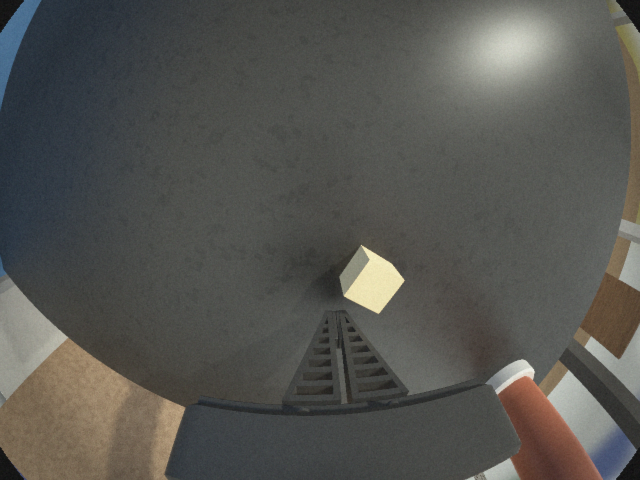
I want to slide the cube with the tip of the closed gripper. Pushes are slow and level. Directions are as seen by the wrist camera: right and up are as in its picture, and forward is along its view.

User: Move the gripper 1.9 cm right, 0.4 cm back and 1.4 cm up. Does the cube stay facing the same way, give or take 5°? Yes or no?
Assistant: No

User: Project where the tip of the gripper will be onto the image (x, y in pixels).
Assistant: [367, 294]

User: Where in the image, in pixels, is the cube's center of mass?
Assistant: [369, 278]

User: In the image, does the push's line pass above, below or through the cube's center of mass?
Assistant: Below it
